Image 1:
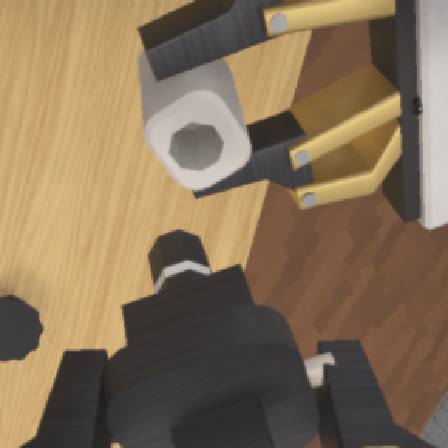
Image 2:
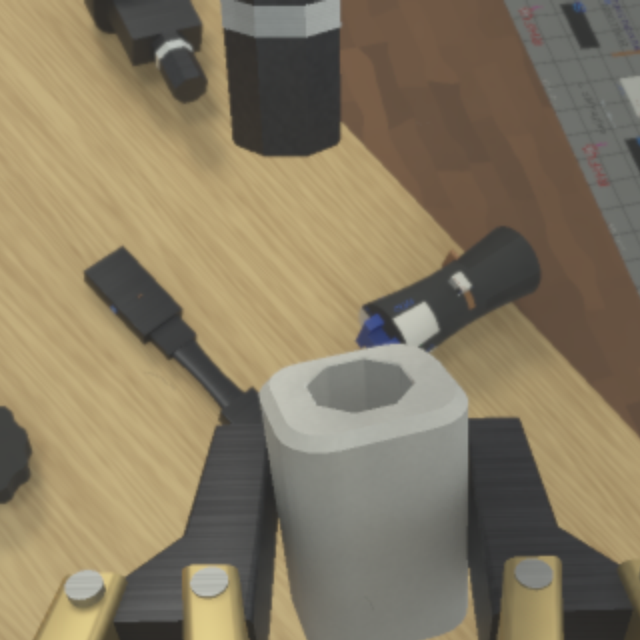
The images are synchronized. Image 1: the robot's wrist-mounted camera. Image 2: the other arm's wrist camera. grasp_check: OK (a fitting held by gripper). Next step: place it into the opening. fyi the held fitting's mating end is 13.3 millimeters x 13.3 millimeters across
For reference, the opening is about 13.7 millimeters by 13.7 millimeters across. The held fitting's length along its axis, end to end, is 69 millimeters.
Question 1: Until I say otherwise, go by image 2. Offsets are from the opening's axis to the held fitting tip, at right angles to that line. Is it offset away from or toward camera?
Away

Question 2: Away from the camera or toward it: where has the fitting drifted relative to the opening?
Away from it

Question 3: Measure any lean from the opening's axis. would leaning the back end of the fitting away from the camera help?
yes

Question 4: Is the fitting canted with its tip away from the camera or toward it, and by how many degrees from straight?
Tip away from the camera, 5.3°

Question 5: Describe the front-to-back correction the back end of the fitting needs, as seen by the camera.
Leaning away from the camera

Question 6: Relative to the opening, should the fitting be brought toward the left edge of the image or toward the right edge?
It should be brought toward the right edge.

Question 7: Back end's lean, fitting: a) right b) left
a
